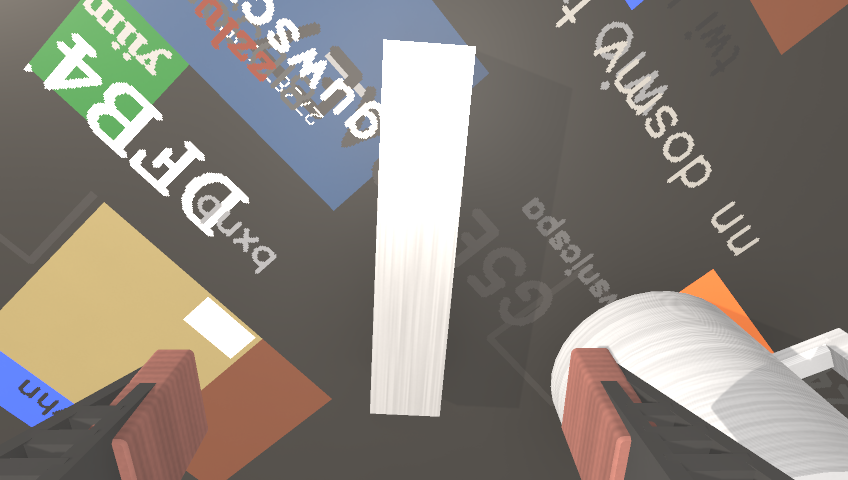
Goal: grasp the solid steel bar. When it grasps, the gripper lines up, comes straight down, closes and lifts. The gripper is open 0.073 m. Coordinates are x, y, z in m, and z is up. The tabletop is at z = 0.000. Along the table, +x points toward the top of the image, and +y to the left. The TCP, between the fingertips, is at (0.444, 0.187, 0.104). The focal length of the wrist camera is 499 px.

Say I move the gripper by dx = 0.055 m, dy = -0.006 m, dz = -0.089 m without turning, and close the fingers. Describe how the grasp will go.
It swings in the fingers, since they grip too far from its center of mass.

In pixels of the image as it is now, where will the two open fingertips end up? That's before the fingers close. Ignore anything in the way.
(302, 77) and (525, 78)

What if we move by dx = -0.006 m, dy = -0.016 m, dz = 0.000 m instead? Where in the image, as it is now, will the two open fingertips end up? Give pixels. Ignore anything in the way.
(287, 412) and (642, 411)
